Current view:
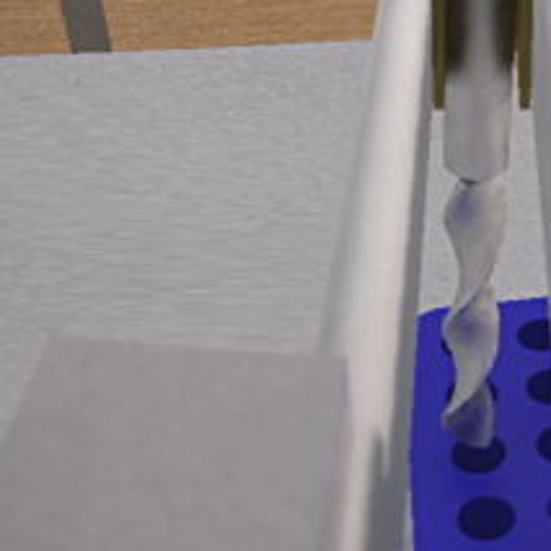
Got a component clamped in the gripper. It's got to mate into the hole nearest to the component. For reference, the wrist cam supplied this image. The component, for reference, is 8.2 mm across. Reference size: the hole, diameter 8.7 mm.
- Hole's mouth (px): (478,453)
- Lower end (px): (467,435)
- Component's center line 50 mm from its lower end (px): (475,186)
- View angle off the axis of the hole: 41°
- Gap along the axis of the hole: 2 mm
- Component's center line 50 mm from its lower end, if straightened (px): (441,175)
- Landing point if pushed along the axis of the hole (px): (468,444)
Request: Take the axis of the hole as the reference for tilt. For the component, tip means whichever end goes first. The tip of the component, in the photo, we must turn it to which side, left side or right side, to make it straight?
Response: right
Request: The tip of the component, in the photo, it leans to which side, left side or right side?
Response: left
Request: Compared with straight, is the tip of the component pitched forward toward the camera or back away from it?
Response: The tip is pitched back away from the camera.
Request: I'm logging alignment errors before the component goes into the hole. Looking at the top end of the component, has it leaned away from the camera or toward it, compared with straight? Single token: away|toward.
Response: toward
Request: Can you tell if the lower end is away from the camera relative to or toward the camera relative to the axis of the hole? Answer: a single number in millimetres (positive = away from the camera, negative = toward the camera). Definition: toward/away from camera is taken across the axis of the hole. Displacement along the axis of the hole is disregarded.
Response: +2
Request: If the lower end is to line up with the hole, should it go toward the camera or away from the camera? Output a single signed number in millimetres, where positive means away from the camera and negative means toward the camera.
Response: -2
